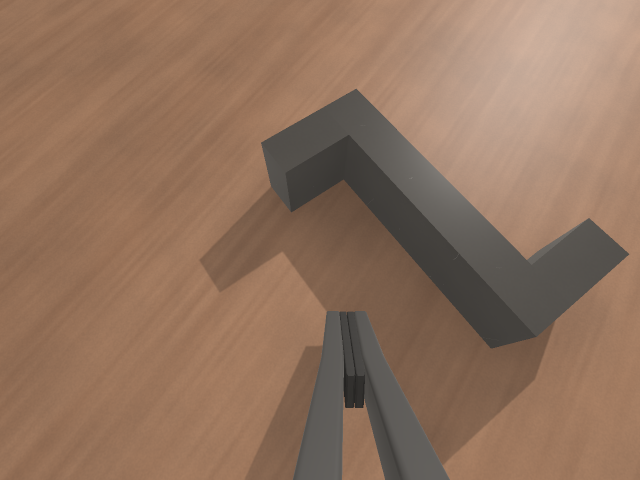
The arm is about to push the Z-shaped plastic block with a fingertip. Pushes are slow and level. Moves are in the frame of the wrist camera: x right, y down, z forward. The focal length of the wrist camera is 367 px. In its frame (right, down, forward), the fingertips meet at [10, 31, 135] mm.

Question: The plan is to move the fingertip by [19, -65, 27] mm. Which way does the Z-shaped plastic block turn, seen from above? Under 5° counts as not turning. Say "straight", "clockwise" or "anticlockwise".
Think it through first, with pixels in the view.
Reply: The push goes from [346, 325] to [385, 164].
In the view, it goes mostly up.
The center of mass is at [421, 214]. Projected to the push's height, it's at [415, 225].
The push's line passes left of the center of mass.
Pushing up, left of the center of mass, turns it clockwise.
Answer: clockwise
